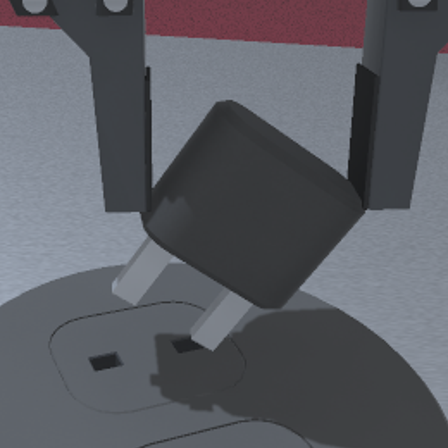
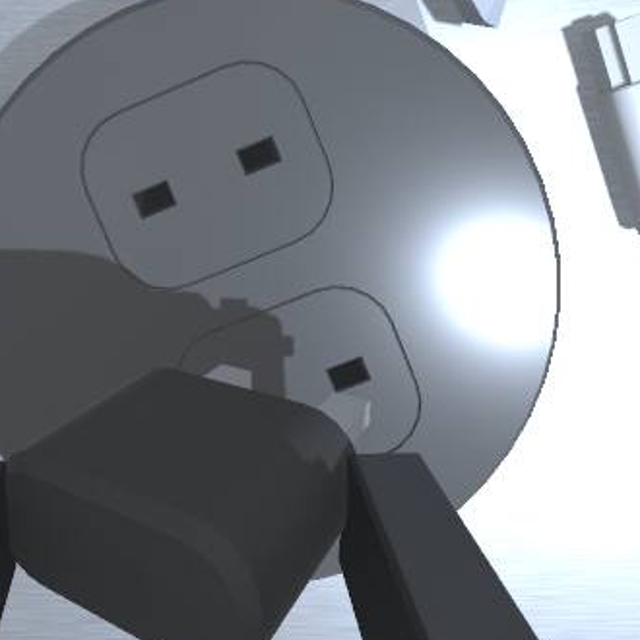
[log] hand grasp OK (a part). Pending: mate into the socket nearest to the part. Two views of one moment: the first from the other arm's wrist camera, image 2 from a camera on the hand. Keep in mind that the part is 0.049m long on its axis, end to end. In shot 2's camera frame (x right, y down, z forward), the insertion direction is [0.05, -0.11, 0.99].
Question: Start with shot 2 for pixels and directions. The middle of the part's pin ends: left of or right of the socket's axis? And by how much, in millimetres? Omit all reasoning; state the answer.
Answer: left, 0.6 mm
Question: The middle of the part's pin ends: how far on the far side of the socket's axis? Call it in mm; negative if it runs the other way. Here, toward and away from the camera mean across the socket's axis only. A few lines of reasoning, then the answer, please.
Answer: Shot 2: tip at (292, 390), socket at (296, 394)
Shot 1: tip at (161, 319), socket at (147, 352)
Let g be the gap along the axis, d the offset away from shot 2's camera, and s the offset to the right in shot 2
s ≈ -0.6 mm
In shot 2 it looks -0.8 mm out along the axis: 0.36 g + 0.93 d + 0.01 s = -0.8
In shot 1 it looks 7.9 mm out along the axis: 0.76 g + 0.62 d - 0.19 s = 7.9
Solving: g = 16.0 mm, d = -7.0 mm
So: -7.0
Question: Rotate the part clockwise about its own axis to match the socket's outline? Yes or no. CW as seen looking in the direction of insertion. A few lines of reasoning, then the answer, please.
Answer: Across its tip, its midline runs from (223, 372) to (370, 410)
Matched to the socket, that would run from (229, 401) to (364, 377)
So it's rolled about 23° clockwise
So: no
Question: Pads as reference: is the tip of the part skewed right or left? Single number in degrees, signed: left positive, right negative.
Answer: -35
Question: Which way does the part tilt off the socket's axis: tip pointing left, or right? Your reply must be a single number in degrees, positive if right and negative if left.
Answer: 31
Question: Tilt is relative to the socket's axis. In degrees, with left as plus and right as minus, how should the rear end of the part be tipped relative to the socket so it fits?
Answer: -31°
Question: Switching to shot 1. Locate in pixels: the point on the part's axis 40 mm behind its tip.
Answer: (269, 185)
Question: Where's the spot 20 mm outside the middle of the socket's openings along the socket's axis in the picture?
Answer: (153, 287)
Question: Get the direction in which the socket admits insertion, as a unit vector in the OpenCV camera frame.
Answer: [-0.07, 0.82, 0.57]
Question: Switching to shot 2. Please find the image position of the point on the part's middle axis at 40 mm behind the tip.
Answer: (152, 519)
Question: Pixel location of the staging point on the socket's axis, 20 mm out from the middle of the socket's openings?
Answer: (307, 437)
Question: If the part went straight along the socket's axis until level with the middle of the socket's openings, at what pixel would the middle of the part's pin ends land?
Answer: (285, 362)
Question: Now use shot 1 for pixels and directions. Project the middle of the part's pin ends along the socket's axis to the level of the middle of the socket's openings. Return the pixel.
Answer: (156, 370)
